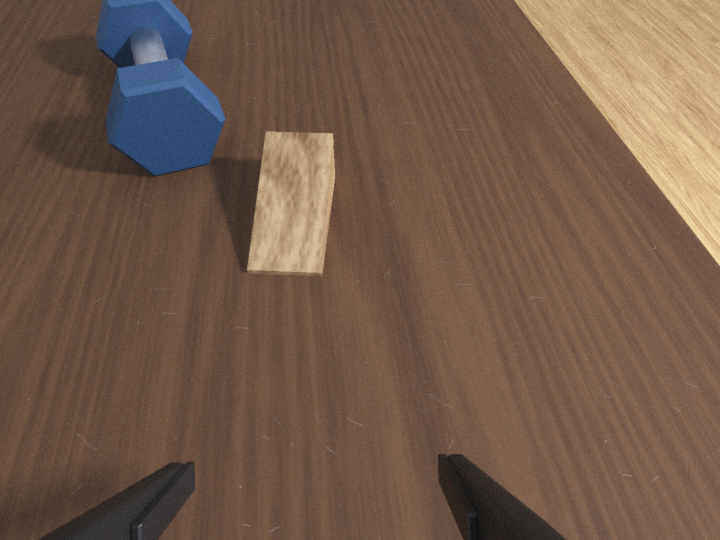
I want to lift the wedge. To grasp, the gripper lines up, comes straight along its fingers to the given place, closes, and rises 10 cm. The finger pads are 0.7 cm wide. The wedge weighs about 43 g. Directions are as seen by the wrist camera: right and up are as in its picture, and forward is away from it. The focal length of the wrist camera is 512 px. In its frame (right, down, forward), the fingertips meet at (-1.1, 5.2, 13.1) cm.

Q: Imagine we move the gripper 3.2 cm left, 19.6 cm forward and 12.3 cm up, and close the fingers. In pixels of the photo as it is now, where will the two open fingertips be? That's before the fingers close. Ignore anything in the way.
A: (244, 159) and (341, 157)

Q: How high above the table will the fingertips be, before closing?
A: 2.1 cm

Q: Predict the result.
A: It's held firmly, and lifts cleanly.
